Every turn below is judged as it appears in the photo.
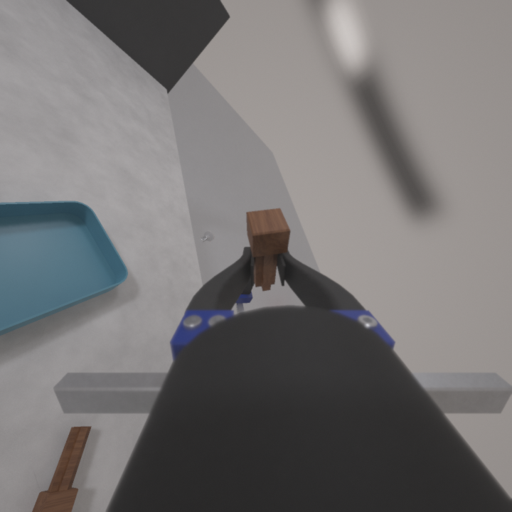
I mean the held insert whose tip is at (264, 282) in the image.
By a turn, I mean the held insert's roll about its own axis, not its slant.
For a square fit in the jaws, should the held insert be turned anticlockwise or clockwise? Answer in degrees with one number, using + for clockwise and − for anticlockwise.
+11
